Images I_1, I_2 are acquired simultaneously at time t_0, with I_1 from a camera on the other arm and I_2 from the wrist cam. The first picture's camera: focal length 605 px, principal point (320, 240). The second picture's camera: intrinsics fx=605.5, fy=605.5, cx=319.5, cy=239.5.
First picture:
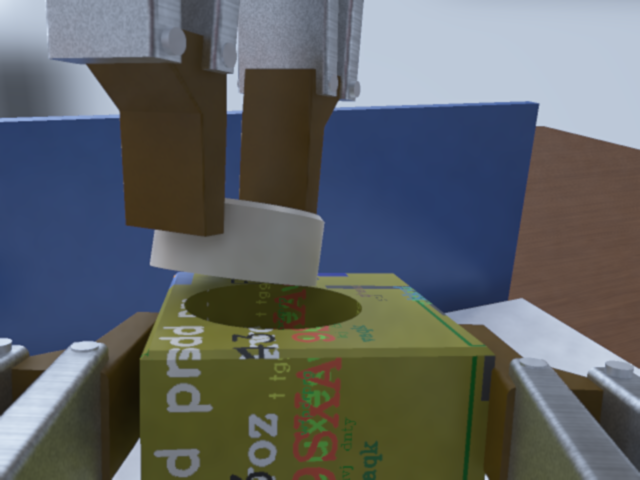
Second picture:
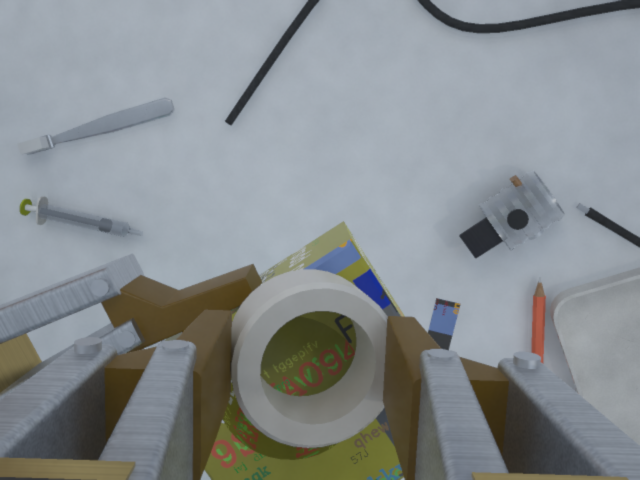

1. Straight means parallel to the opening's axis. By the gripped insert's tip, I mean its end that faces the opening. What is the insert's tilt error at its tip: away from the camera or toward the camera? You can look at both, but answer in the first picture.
The tip is off by 10° toward the camera.
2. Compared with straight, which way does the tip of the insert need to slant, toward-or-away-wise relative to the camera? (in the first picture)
Away from the camera
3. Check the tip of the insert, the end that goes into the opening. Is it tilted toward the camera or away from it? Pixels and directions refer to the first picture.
Toward the camera
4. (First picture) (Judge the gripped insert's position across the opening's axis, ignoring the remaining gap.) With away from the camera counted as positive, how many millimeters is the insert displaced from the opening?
10 mm
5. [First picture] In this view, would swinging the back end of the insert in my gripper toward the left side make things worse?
No
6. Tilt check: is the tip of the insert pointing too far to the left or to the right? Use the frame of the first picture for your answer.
left
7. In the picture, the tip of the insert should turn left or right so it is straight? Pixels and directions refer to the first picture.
right
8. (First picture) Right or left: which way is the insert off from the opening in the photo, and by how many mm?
Left, 9 mm
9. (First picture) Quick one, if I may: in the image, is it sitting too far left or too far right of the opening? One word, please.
left
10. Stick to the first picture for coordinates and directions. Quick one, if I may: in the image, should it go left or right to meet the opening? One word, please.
right
